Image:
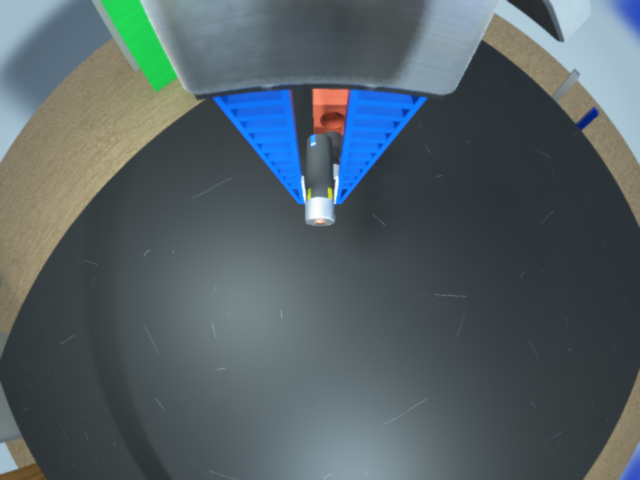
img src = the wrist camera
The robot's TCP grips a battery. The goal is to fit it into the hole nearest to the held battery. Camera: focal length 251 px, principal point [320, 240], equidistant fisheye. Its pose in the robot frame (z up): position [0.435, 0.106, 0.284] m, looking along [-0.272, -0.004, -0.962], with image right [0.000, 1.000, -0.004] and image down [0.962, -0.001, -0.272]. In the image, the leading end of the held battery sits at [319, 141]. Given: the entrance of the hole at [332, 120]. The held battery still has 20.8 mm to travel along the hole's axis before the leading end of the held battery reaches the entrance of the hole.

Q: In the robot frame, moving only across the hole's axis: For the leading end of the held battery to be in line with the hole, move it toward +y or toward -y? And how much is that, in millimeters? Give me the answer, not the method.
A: +y, 11 mm
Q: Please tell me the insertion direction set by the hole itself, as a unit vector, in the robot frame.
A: [-1.00, 0.00, 0.00]
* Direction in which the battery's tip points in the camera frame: [0.00, -0.97, 0.24]
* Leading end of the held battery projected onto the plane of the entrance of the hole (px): [319, 123]
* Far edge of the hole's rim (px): [332, 128]
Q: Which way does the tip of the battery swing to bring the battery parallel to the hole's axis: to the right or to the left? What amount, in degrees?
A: 0°
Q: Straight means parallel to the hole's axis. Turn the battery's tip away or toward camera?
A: away
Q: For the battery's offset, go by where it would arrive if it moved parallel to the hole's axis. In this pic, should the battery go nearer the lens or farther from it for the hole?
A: Nearer
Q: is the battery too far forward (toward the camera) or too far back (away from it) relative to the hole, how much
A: too far back, 3 mm
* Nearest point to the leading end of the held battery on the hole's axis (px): [333, 138]
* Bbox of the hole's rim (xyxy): [320, 111, 345, 128]
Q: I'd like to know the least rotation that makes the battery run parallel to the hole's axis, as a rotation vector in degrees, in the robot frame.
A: [0, -2, 0]
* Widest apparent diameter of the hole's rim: 26 px
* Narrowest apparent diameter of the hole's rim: 17 px
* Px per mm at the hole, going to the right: 1.2
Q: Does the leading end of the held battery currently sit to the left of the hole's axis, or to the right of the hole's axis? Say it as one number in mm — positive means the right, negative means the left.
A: -11
